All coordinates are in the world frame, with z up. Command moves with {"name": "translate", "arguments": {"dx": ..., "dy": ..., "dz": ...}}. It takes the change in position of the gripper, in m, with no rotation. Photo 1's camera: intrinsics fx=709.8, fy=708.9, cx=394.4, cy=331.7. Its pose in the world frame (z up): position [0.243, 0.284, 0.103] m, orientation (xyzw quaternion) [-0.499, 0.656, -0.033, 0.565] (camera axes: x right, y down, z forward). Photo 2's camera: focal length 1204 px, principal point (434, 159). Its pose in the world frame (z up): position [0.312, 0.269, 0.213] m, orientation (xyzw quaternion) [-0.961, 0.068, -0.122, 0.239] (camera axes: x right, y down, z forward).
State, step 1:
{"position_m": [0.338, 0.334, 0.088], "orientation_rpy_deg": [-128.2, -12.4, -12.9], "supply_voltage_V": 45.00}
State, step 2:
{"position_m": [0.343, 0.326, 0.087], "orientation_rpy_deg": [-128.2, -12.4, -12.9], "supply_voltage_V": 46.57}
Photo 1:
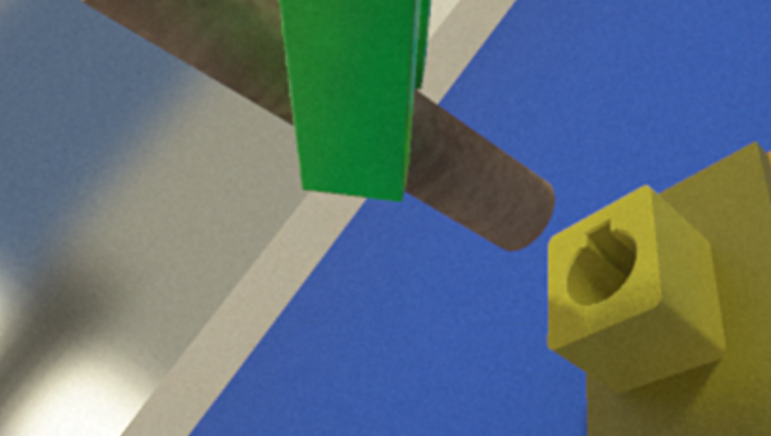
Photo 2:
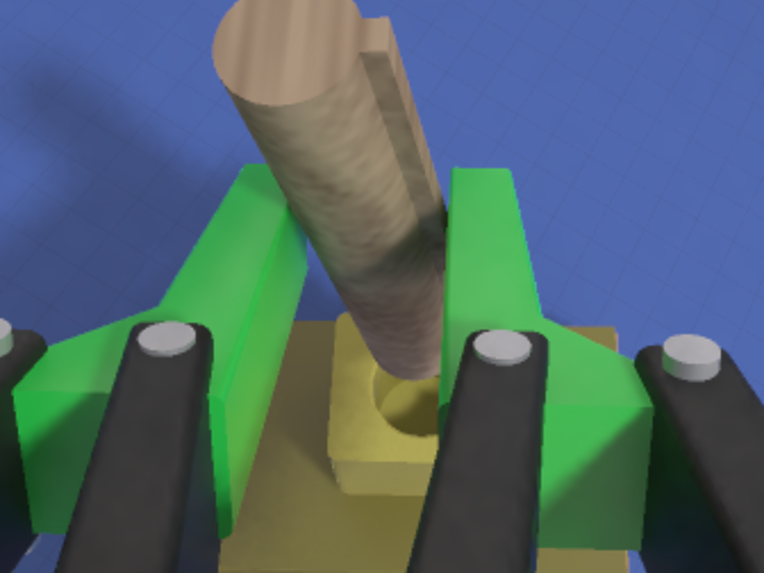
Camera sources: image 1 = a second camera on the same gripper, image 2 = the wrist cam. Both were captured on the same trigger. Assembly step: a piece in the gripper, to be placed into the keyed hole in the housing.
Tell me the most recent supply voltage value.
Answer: 46.57 V
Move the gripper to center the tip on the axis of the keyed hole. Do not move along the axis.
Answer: {"name": "translate", "arguments": {"dx": 0.000, "dy": -0.001, "dz": 0.000}}
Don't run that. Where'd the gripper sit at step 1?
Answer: [0.338, 0.334, 0.088]
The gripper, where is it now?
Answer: [0.343, 0.326, 0.087]
